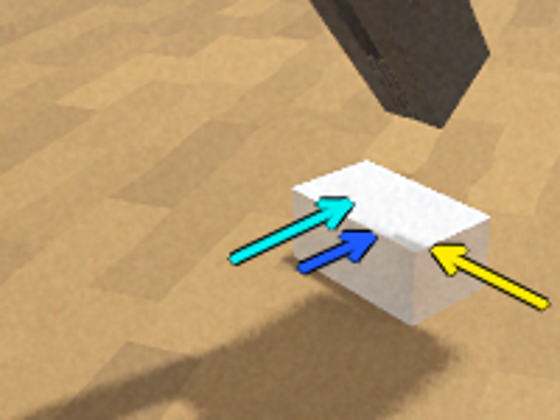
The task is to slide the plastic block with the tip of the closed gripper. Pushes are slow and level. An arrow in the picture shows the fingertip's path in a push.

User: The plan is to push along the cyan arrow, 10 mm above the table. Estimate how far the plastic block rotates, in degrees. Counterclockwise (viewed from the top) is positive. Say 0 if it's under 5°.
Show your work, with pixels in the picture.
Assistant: The push goes from (234, 258) to (346, 204).
In the picture, it goes mostly right.
The center of mass is at (387, 237).
The push's line passes above the center of mass.
Pushing right, above the center of mass, turns it clockwise.
Answer: -47
